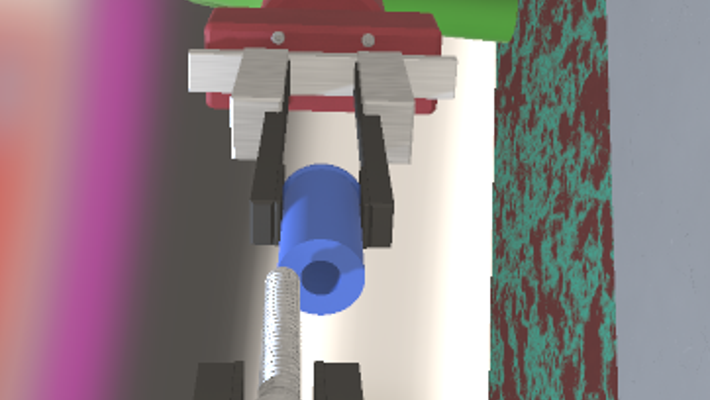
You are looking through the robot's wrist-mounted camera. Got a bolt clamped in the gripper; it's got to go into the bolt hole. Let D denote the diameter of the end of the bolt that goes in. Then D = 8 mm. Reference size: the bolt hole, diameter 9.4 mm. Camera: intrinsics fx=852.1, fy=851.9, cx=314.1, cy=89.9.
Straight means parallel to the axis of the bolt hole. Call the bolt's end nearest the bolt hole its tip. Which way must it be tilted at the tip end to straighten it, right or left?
right
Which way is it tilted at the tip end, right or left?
left
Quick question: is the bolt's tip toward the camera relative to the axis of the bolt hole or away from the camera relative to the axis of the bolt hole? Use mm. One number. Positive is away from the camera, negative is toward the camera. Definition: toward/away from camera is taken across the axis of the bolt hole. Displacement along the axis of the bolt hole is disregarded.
-0.7
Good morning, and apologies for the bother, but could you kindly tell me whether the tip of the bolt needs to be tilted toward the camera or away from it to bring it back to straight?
Toward
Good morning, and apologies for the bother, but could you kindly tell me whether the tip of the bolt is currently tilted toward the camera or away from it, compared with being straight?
Away
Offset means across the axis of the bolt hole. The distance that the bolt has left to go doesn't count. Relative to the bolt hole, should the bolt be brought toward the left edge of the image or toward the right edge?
It should be brought toward the right edge.
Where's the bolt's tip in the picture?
(282, 281)
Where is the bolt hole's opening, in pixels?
(320, 278)
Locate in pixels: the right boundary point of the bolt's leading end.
(299, 281)
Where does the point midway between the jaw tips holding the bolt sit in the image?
(278, 389)
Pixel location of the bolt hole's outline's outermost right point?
(341, 278)
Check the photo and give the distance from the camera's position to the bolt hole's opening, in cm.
20.2 cm
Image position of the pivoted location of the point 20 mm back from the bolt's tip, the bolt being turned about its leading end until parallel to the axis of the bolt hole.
(278, 335)
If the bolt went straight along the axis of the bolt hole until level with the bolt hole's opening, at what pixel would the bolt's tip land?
(283, 273)
